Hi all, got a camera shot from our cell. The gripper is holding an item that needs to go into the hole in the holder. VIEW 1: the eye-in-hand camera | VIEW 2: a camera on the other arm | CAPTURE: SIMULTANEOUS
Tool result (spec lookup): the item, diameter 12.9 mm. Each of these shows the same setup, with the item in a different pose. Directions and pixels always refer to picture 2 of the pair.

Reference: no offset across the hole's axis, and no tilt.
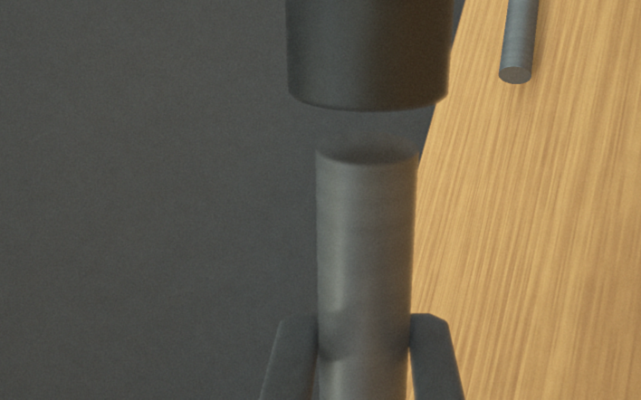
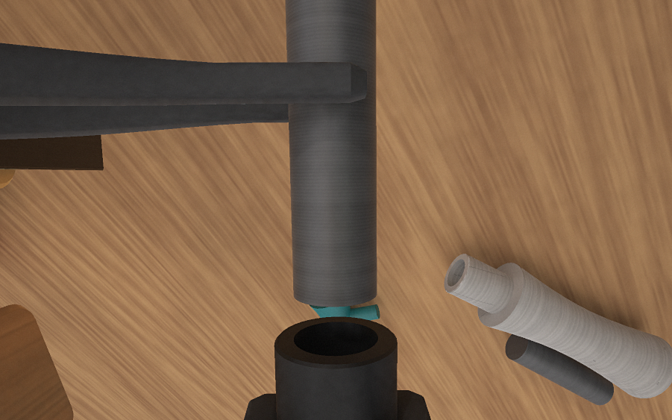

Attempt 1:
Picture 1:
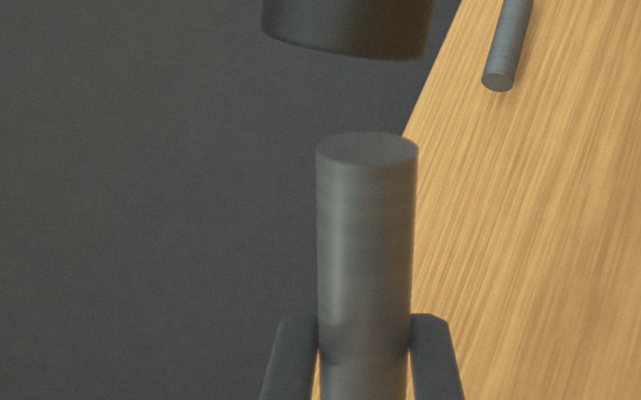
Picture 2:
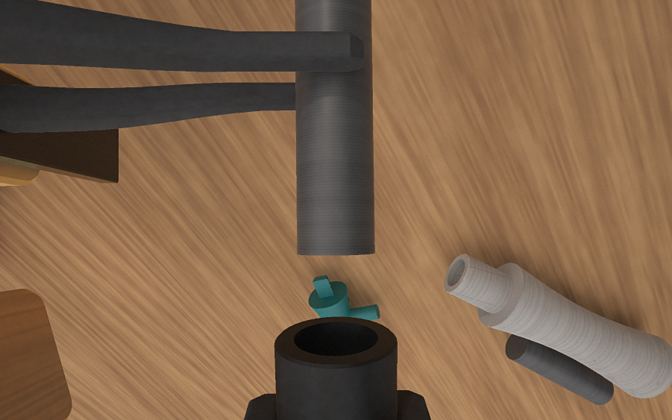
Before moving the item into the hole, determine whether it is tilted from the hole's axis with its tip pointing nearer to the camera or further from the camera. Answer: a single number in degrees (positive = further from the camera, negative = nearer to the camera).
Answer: -8

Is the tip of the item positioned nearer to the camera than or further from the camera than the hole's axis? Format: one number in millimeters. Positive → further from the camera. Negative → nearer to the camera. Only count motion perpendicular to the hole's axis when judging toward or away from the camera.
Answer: 4.9

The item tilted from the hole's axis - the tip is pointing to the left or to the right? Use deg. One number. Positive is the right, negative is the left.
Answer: 0

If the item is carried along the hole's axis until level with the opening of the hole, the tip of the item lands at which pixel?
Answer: [337, 325]

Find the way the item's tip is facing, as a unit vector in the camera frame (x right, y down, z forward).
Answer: [0.01, 1.00, -0.03]

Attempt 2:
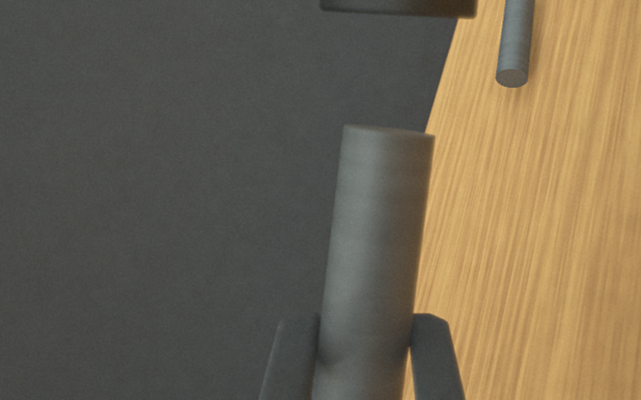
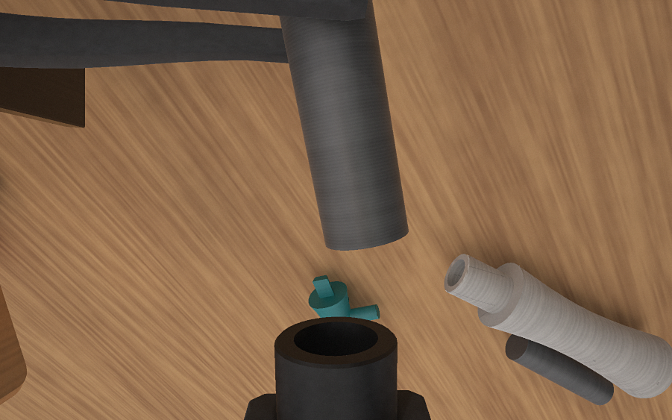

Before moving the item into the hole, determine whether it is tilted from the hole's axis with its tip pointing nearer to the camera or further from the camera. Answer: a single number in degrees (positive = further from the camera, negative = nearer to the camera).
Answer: 5

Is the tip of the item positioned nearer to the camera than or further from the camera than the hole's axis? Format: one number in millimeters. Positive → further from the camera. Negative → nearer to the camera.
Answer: 0.4

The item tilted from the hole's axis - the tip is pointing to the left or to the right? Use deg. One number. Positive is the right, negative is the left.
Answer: 10

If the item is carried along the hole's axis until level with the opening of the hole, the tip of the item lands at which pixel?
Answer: [367, 335]

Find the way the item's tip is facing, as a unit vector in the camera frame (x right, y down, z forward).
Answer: [0.18, 0.96, 0.20]

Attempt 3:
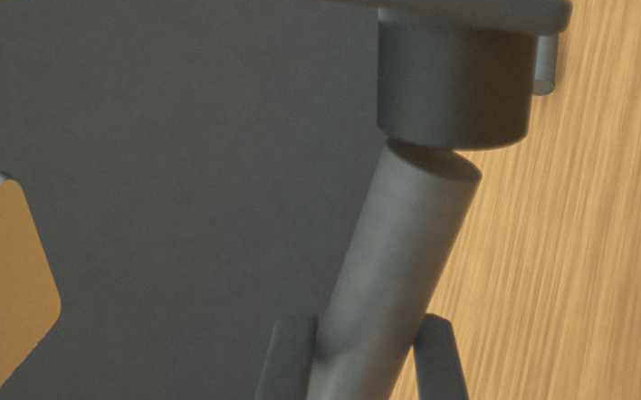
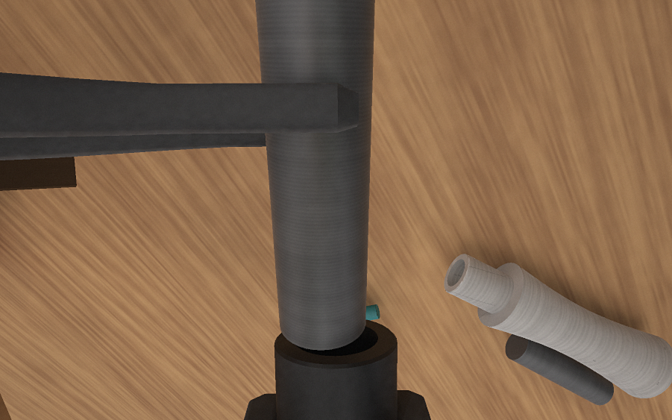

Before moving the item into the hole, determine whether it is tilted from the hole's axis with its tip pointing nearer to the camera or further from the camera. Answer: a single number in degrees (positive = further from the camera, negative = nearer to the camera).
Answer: 17

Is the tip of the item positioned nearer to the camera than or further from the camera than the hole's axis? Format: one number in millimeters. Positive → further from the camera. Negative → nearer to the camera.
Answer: -2.1

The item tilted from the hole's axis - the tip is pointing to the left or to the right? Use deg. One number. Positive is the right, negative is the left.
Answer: 0

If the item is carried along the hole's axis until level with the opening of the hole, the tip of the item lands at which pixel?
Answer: [323, 343]

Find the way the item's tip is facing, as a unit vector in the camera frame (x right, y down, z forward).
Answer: [0.00, 0.92, 0.40]
